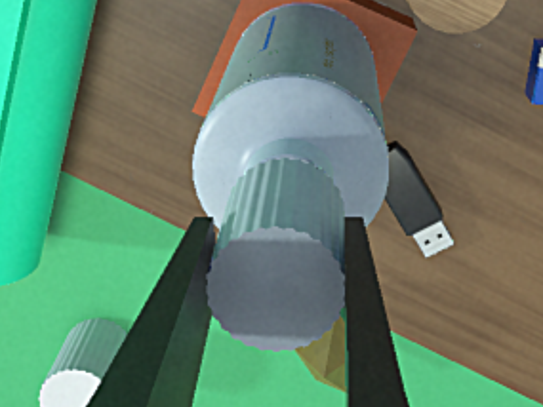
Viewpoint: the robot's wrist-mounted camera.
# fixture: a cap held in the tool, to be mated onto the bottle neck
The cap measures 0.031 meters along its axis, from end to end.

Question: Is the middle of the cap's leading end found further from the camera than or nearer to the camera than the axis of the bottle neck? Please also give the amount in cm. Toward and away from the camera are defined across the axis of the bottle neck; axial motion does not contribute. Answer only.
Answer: 0.02 cm nearer
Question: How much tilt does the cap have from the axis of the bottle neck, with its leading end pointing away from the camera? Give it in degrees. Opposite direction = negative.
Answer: 0
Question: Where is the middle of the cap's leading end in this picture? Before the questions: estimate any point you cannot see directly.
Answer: [285, 212]
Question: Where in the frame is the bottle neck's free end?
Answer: [287, 199]
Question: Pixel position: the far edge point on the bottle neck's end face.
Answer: [282, 240]
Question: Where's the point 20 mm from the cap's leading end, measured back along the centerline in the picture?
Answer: [279, 260]
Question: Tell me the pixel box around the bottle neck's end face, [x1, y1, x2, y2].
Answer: [241, 156, 333, 240]
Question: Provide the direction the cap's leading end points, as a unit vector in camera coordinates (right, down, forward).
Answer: [0.00, -0.24, 0.97]
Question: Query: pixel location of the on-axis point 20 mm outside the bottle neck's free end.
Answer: [281, 243]
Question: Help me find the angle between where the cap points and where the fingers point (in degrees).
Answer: 0
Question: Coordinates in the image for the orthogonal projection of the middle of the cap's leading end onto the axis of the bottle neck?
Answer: [285, 213]
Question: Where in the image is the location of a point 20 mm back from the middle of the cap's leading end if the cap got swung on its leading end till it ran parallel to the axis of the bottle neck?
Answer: [279, 260]
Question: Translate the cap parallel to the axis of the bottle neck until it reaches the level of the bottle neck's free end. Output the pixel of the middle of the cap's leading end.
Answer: [287, 198]
